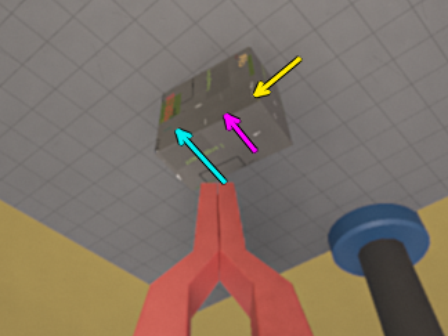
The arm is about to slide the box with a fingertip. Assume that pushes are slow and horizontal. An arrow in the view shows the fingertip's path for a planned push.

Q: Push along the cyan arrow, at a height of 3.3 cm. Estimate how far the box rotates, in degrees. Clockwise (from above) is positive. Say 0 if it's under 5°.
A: 42
